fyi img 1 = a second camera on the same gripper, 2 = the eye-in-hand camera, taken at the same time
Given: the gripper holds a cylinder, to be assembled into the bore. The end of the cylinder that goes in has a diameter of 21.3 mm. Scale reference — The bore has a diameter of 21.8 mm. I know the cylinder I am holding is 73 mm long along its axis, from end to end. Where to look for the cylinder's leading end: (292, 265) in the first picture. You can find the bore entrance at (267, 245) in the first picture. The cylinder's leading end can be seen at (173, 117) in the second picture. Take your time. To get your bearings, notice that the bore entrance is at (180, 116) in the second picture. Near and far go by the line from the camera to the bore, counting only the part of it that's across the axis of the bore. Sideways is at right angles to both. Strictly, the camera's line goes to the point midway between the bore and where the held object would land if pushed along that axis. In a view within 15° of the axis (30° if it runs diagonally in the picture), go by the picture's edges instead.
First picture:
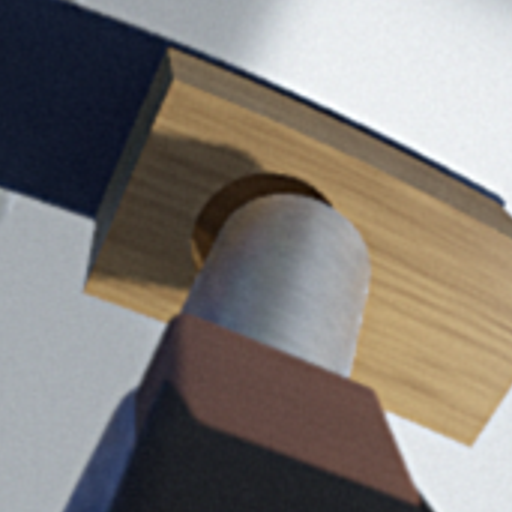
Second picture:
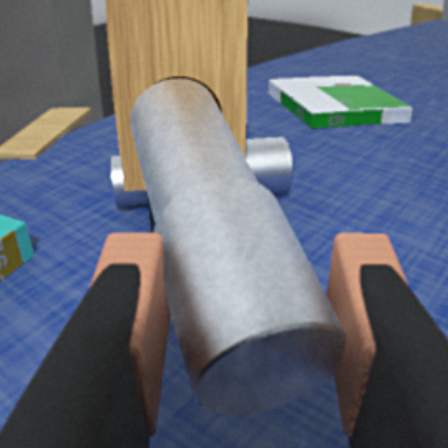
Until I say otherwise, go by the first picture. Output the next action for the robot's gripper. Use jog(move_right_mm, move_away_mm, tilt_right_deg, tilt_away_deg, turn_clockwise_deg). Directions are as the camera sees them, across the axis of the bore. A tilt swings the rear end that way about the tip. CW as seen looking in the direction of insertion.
jog(-2.2, -1.2, 20, -3, 0)
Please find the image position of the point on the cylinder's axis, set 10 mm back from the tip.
(278, 303)
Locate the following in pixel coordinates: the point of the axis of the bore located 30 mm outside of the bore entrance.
(298, 331)
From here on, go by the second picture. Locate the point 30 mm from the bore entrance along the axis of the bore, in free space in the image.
(166, 165)
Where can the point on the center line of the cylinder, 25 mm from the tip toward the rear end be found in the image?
(197, 178)
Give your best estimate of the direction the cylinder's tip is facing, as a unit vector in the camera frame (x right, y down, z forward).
[-0.28, -0.74, 0.61]
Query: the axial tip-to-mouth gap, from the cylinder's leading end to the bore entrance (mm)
7.3 mm
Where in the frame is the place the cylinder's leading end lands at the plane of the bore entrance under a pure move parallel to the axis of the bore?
(176, 107)
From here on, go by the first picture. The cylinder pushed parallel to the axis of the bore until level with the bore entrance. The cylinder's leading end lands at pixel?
(285, 247)
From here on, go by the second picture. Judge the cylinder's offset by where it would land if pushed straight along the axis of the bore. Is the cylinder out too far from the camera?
No
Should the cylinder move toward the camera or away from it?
away
